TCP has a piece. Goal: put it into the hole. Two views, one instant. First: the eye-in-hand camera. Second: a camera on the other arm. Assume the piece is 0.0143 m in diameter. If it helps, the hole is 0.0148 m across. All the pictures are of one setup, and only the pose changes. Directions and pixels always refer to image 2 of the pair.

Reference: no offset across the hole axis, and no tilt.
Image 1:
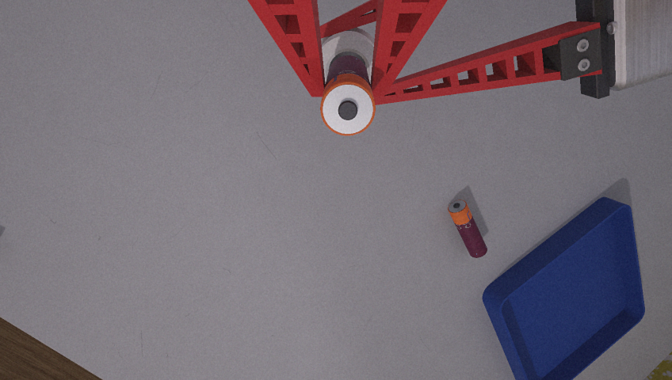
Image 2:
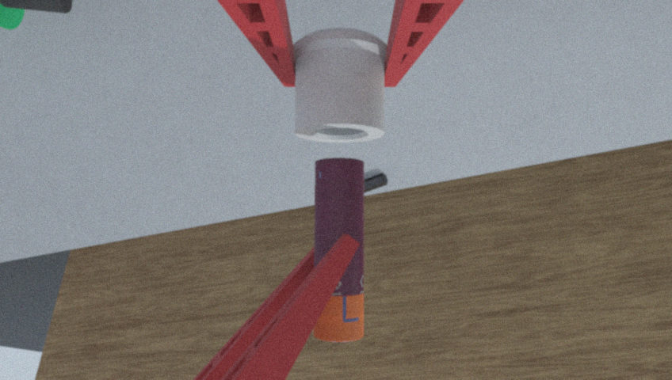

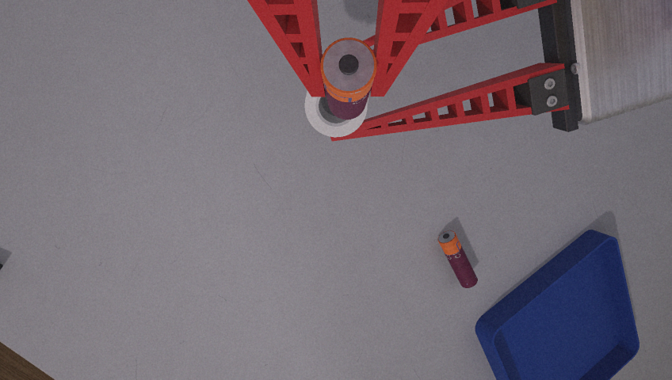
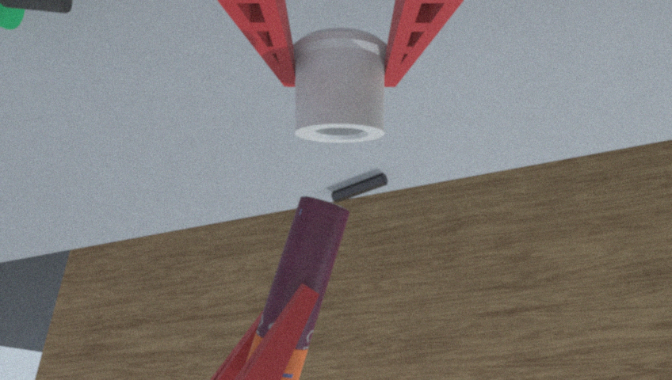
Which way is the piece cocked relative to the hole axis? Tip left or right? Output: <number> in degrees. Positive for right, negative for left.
17
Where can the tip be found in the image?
[325, 203]
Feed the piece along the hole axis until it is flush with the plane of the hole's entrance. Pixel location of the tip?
[326, 129]
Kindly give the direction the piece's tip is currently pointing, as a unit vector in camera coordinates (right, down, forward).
[0.30, -0.94, 0.16]
